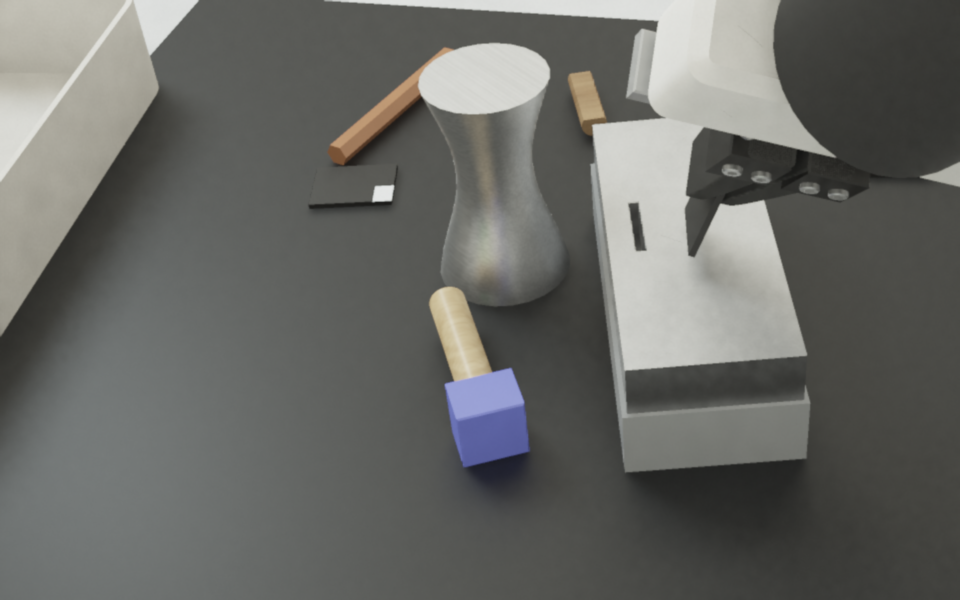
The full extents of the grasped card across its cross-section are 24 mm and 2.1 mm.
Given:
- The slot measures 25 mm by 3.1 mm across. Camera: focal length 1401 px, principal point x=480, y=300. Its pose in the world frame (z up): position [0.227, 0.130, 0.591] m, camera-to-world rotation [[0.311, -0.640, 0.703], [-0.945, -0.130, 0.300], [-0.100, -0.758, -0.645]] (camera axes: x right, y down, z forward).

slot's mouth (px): x=637, y=225
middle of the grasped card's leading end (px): x=689, y=233
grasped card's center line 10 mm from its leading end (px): x=701, y=207
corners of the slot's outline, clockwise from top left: x=628, y=202, x=638, y=201, x=646, y=250, x=635, y=251
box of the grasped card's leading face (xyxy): [684, 209, 694, 258]
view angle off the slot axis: 52°
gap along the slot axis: 4.7 mm
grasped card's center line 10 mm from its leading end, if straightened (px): x=689, y=206
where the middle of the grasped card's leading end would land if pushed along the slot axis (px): x=689, y=245

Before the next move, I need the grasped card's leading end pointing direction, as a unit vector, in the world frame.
[-0.11, 0.34, -0.93]

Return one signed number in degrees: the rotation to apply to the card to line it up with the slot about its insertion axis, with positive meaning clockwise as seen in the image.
-5

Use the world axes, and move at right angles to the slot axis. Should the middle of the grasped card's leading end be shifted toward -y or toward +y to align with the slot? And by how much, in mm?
17.8 mm +y

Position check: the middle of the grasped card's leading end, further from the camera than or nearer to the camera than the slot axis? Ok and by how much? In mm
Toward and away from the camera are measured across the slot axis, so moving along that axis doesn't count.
10.3 mm nearer

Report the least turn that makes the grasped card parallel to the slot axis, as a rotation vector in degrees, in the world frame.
[-20, -7, 0]

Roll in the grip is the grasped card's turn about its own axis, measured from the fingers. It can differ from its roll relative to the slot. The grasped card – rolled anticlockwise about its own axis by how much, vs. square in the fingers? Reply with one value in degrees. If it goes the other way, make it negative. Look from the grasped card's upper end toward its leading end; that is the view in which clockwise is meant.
-5

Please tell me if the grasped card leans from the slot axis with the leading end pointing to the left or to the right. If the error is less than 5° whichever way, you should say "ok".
left
